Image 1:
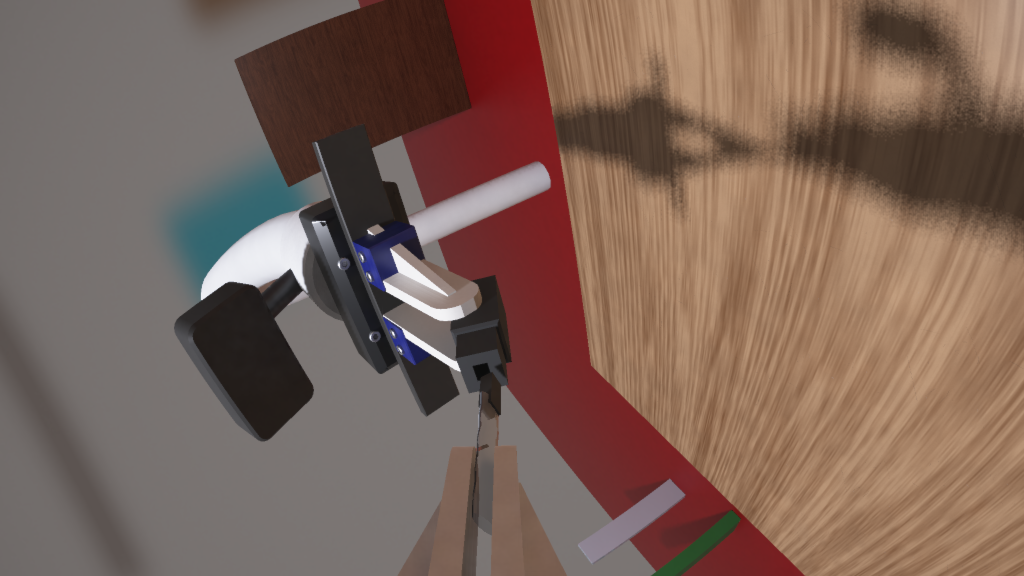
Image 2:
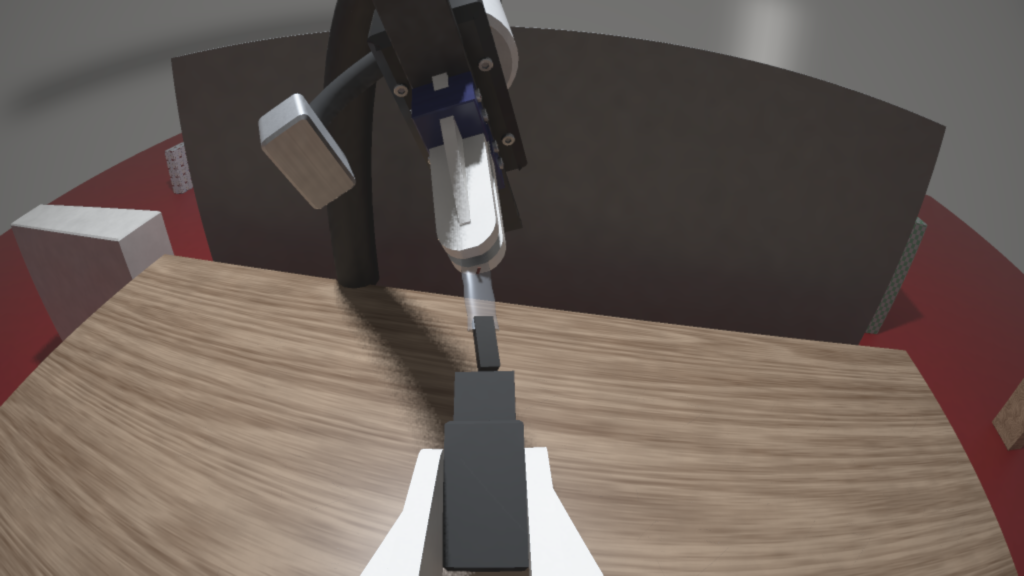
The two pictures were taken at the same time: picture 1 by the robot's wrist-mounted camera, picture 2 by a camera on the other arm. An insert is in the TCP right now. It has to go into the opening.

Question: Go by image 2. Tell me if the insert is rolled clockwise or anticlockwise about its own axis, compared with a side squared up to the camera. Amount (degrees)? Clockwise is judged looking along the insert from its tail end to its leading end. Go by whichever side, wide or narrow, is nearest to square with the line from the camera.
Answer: Anticlockwise, 15°
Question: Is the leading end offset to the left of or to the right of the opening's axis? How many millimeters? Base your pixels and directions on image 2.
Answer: Right, 0.6 mm
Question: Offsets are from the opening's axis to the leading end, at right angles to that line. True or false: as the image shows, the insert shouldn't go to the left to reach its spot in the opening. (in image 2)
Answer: False
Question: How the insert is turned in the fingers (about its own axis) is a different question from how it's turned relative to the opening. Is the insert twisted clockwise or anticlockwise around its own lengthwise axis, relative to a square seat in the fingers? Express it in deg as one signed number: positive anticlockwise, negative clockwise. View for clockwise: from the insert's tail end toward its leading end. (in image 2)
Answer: +27
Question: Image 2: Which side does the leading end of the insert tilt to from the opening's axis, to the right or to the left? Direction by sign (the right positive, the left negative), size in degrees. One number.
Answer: +7
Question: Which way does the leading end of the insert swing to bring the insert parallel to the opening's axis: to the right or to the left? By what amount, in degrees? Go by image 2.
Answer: Left, 7°
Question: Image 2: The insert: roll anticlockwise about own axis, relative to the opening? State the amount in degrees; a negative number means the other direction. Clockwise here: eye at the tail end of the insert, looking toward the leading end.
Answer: +16
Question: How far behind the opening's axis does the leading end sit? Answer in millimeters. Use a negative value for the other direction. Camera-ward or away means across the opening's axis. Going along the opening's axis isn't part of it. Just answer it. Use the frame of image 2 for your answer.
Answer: +2.0
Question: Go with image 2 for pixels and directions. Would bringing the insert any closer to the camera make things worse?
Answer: No
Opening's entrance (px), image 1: [482, 372]
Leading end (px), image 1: [491, 380]
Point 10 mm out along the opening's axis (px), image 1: [483, 397]
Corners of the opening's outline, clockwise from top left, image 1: [472, 366], [487, 363], [492, 377], [478, 380]
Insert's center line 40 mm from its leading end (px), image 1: [485, 496]
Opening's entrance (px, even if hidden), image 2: [486, 381]
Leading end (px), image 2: [489, 369]
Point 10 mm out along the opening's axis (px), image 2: [486, 340]
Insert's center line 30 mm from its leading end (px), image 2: [474, 261]
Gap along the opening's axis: 3.7 mm
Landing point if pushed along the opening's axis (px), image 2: [489, 384]
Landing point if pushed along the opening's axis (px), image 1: [490, 371]
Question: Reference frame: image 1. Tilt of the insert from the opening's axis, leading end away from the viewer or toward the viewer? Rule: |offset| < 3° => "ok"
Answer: Away
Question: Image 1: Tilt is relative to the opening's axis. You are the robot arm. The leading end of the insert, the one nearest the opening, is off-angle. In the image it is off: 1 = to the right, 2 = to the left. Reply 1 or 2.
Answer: 1
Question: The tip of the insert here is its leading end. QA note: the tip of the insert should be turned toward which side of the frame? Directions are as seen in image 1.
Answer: Left
